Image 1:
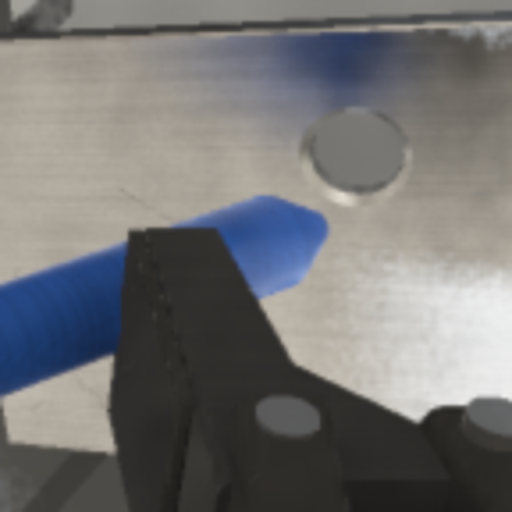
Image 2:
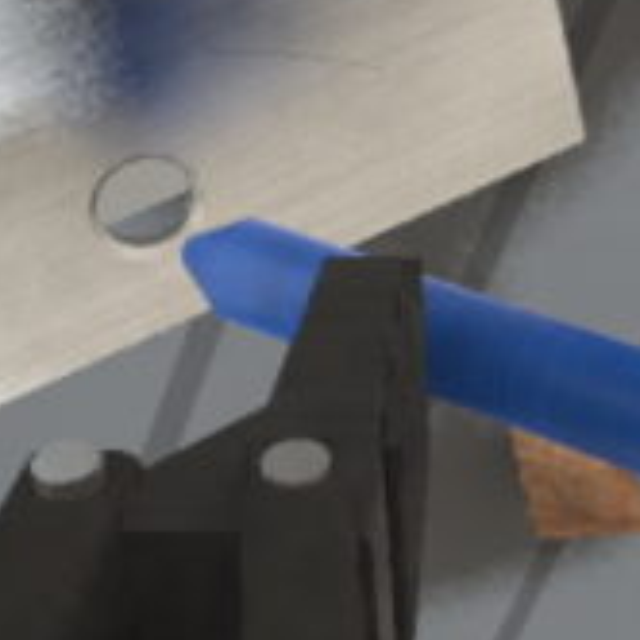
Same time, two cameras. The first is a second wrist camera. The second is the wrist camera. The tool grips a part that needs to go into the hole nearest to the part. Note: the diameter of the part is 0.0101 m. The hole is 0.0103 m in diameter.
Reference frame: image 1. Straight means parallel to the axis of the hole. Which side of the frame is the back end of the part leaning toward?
Left
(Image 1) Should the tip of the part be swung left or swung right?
It should be swung left.
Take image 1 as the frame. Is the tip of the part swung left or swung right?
It's swung right.
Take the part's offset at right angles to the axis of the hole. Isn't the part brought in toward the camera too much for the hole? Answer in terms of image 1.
No
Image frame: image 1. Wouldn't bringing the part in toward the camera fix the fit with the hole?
Yes
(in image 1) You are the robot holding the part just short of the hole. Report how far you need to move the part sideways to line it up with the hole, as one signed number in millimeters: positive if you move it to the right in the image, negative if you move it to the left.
+0.9 mm
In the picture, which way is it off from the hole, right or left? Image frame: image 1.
left
